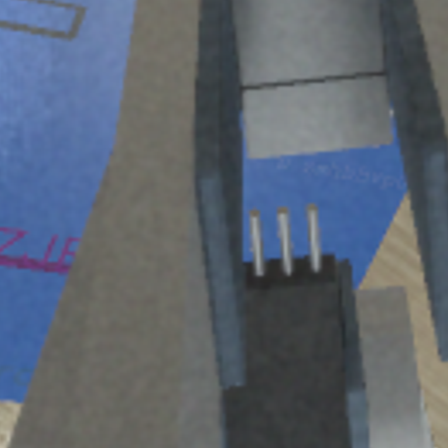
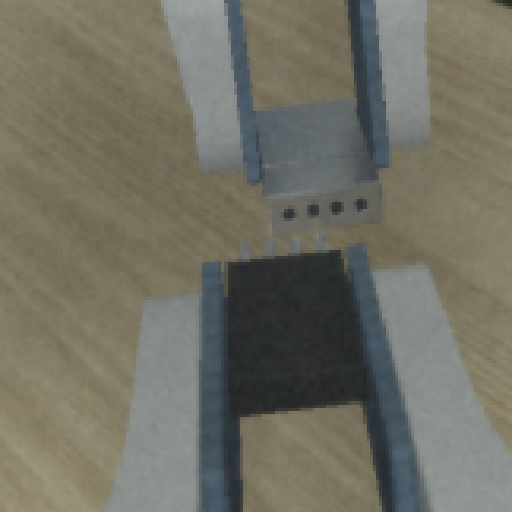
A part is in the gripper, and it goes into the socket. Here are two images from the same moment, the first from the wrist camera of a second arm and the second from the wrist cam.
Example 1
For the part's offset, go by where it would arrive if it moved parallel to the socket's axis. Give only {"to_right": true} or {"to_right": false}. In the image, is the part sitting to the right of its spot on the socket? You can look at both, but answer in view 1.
{"to_right": false}

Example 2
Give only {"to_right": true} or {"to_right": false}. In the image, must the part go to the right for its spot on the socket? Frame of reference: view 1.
{"to_right": true}

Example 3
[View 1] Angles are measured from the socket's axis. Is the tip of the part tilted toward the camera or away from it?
away
